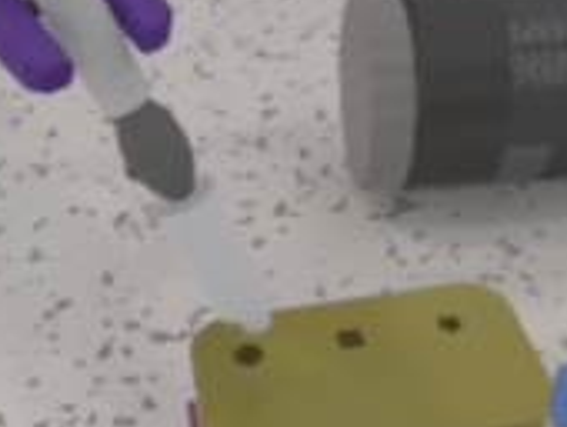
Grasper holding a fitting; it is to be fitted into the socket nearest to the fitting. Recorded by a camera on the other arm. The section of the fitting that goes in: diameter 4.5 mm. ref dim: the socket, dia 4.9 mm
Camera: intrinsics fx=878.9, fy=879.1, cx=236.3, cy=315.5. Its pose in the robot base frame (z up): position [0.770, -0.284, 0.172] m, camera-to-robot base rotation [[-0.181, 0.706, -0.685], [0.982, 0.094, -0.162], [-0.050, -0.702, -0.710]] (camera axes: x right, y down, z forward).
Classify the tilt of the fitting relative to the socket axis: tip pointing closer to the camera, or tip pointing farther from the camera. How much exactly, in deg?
3° closer
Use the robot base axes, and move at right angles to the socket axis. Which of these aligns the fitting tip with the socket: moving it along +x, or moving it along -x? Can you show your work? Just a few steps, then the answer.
Move right ≈ -1.8 mm, along [-0.21, 0.98, 0.00]
Move farther from the camera ≈ 2.2 mm, along [-0.98, -0.21, 0.00]
x: -1.8 × -0.21 + 2.2 × -0.98 = -1.8 mm
Answer: -x
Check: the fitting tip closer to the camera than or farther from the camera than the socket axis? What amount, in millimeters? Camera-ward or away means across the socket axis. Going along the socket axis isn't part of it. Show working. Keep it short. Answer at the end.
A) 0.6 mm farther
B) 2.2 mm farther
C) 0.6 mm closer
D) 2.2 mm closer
Tip at [258, 322], socket at [248, 354]
Gap along the axis ≈ 9.7 mm
Pushed straight in, it lands at [260, 364]
Its miss has a component of 10.0 px closer to the camera
Scale that way ≈ 4.53 px/mm
Offset = 10.0 / 4.53 = 2.2 mm
Answer: D
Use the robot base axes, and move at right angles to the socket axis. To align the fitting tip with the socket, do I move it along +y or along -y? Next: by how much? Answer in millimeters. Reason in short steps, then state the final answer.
Move right ≈ -1.8 mm, along [-0.21, 0.98, 0.00]
Move farther from the camera ≈ 2.2 mm, along [-0.98, -0.21, 0.00]
y: -1.8 × 0.98 + 2.2 × -0.21 = -2.2 mm
Answer: 2.2 mm -y
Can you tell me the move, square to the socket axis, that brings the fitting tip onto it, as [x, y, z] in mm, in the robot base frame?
[-1.8, -2.2, 0.0]
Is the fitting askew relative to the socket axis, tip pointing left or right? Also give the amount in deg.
21° right
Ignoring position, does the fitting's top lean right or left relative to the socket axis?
Left
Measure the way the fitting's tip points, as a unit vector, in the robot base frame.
[-0.02, 0.37, -0.93]
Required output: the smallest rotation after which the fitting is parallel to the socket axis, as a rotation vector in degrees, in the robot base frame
[-21, -1, 0]
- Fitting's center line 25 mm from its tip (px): [186, 201]
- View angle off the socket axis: 42°
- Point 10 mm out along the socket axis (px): [246, 311]
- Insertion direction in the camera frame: [0.05, 0.70, 0.71]
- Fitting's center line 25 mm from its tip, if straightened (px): [252, 194]
